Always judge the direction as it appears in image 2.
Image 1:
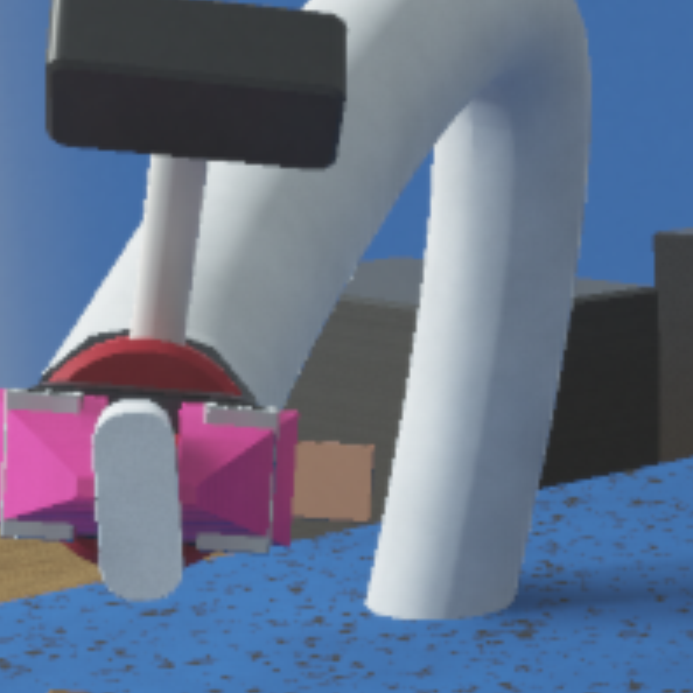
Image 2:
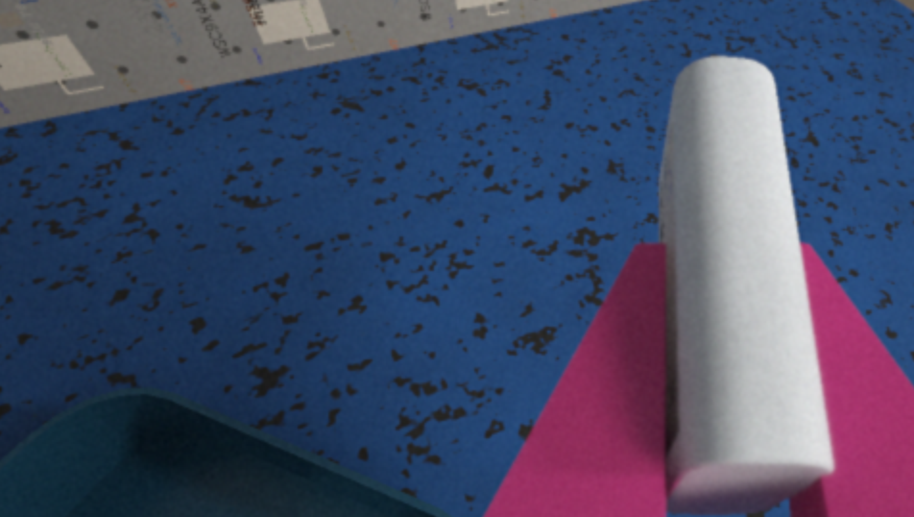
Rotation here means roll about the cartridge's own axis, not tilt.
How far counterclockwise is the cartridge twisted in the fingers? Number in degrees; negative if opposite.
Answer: -6.8

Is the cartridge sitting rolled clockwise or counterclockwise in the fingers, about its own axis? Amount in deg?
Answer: clockwise, 6.8°
